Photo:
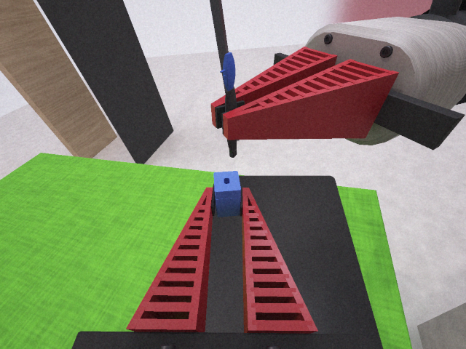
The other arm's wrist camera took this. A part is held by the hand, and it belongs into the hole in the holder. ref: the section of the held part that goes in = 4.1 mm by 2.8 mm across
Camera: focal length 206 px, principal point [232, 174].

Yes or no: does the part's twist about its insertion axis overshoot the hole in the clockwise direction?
Yes
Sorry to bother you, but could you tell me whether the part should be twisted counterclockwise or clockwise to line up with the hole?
Counterclockwise
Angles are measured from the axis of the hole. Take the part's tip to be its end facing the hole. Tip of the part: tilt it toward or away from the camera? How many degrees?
Toward, 2°
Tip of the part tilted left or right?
Right
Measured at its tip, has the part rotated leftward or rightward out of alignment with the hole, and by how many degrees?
Rightward, 2°
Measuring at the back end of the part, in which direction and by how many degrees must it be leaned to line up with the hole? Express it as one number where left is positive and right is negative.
-2°
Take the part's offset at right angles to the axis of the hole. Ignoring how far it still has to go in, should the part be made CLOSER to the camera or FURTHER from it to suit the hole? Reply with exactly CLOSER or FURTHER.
CLOSER
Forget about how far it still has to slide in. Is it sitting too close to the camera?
No
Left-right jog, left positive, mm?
3.9 mm
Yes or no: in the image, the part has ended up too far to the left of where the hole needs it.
No
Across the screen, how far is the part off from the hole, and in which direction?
3.9 mm to the right
